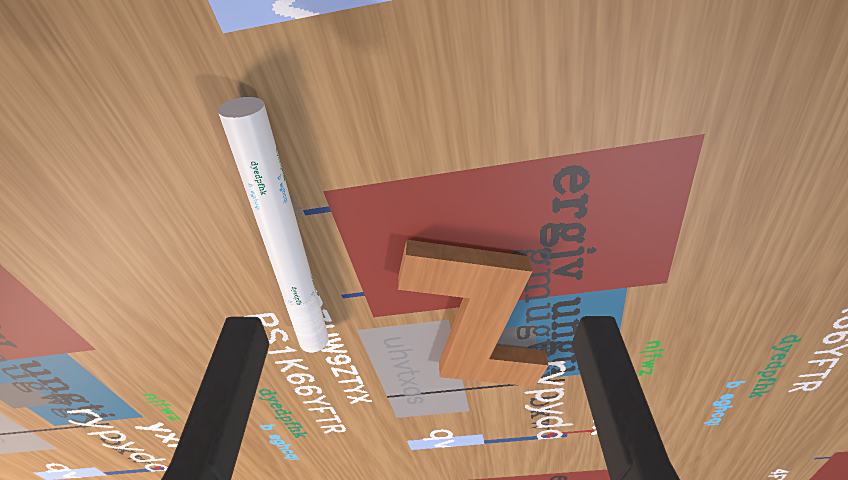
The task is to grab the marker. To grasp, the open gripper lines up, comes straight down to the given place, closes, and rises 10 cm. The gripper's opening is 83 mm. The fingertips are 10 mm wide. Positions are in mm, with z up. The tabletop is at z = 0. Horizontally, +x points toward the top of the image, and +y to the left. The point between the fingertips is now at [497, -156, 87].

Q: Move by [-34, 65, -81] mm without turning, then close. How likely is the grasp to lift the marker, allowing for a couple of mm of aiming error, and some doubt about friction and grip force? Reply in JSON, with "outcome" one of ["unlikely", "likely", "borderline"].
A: {"outcome": "likely"}

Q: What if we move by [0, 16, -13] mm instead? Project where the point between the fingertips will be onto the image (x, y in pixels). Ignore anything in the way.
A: [364, 292]

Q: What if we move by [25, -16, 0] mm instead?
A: [487, 265]

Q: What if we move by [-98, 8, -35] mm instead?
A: [405, 397]

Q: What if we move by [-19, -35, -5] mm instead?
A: [535, 353]

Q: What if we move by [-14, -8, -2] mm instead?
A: [448, 353]

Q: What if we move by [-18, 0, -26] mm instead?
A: [421, 300]

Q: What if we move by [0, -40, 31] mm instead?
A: [601, 443]
